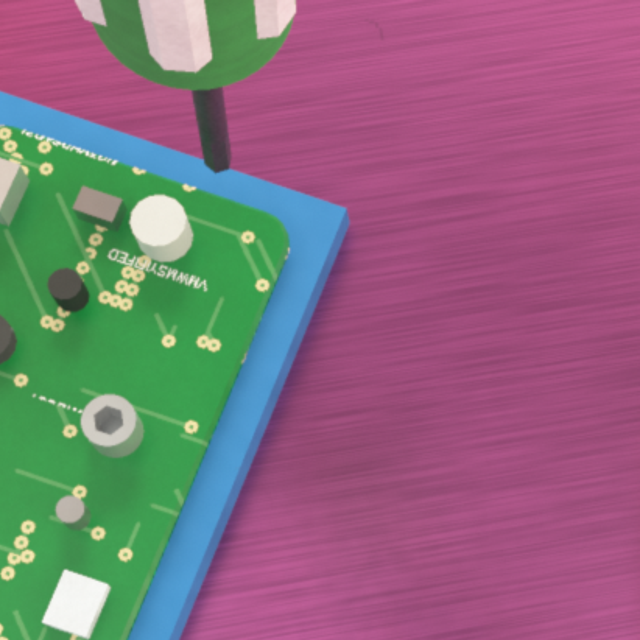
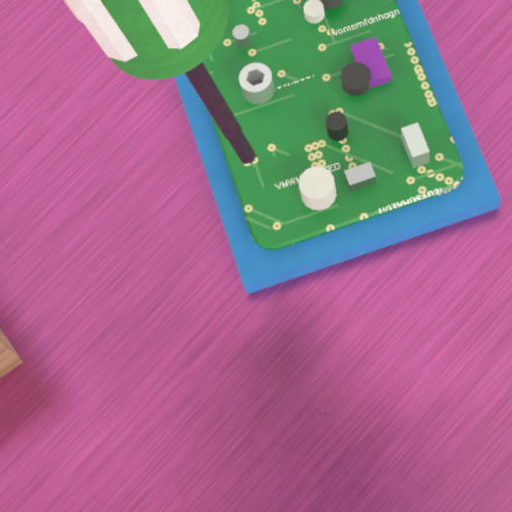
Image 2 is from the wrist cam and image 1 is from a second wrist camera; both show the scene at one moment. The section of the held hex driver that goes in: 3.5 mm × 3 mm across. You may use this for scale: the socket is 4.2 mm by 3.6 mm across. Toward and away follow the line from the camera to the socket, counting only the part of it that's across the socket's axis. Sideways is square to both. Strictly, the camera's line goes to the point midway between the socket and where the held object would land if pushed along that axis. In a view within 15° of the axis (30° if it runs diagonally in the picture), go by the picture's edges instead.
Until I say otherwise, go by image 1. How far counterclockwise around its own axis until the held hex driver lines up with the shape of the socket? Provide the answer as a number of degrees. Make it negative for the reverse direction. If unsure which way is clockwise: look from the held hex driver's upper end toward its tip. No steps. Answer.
19

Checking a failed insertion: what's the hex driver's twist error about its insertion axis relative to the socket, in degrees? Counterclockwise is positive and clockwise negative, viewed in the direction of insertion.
-19°

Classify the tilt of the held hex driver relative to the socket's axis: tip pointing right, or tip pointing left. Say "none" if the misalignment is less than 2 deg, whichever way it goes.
Left

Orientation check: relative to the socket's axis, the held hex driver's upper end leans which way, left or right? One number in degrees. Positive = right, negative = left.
3

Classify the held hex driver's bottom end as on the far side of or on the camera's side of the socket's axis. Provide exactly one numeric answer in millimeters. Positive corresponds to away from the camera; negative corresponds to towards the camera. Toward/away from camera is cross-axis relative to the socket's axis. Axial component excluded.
15.6

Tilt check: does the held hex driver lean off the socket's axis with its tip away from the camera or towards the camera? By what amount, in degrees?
7 deg away
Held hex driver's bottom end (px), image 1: [218, 161]
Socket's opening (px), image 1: [108, 420]
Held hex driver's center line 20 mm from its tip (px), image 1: [208, 96]
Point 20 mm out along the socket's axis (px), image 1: [73, 368]
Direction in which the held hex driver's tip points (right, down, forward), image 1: [-0.17, 0.16, 0.97]
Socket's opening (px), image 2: [255, 77]
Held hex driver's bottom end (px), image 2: [248, 156]
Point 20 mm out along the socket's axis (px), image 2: [241, 25]
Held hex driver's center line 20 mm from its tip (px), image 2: [216, 104]
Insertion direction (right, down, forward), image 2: [0.09, 0.30, 0.95]
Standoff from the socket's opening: 23.5 mm
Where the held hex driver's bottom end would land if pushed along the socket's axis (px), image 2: [264, 208]
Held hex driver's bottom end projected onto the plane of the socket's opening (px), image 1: [245, 238]

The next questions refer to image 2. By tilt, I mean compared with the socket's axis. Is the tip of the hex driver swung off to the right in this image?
Yes.

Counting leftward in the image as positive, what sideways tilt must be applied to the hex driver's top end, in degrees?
-7°
